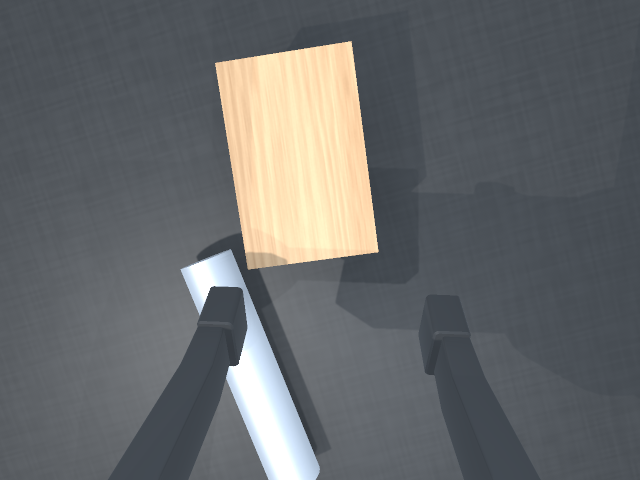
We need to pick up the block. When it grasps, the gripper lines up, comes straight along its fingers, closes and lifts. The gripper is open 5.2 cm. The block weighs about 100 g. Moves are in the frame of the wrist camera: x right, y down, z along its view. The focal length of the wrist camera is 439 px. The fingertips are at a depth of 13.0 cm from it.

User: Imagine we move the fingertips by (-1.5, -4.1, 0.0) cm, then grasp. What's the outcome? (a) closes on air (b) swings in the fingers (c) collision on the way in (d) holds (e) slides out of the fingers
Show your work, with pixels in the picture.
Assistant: Open fingertips: (195, 170) and (370, 175)
Their height above the table: 7.0 cm
Way in: clear.
Between the pads: nothing. They close 0.6 cm short of it.
Answer: a

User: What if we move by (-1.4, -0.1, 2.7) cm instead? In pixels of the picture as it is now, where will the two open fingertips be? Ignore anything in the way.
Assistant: (217, 295) and (363, 300)

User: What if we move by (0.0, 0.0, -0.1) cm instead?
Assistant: (245, 309) and (422, 316)
